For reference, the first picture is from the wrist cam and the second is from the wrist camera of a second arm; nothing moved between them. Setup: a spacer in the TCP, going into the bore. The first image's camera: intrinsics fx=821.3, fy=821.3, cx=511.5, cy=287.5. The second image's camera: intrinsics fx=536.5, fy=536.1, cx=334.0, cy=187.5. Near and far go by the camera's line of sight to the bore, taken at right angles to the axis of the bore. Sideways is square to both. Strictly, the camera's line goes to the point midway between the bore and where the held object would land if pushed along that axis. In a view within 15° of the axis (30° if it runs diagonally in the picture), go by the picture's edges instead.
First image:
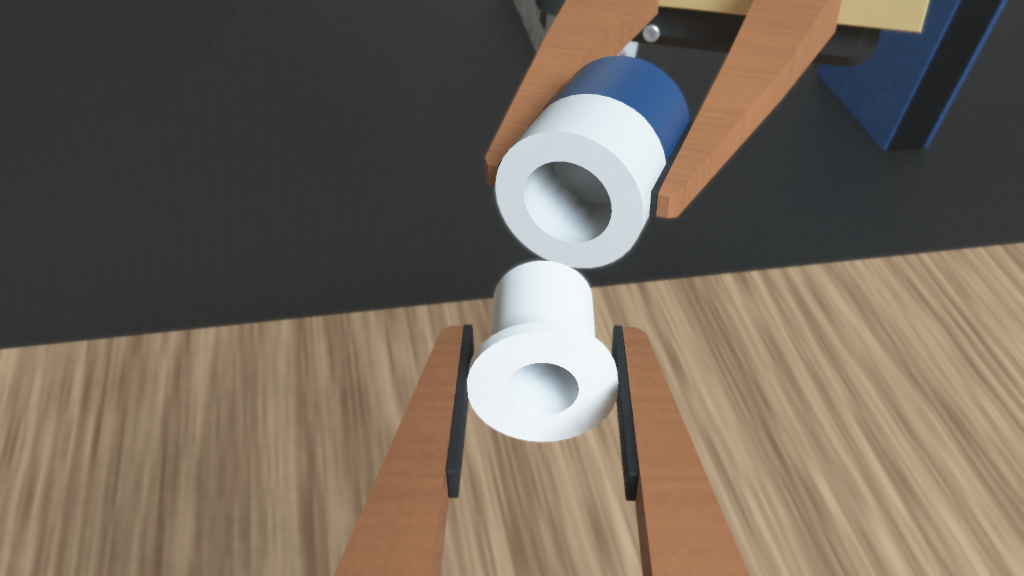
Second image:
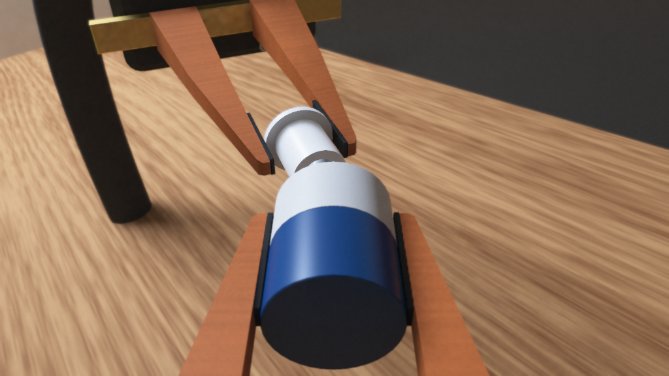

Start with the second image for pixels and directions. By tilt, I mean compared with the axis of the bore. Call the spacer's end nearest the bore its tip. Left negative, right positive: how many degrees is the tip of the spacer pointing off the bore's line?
21°
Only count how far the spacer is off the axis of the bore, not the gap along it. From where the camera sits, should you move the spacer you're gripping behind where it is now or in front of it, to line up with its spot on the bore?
In front
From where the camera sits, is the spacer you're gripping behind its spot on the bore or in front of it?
Behind
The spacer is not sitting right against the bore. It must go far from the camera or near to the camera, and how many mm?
Near to the camera, by 5 mm.
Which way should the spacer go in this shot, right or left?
It should go right.
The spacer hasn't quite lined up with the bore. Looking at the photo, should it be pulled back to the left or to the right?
It should be pulled back to the right.
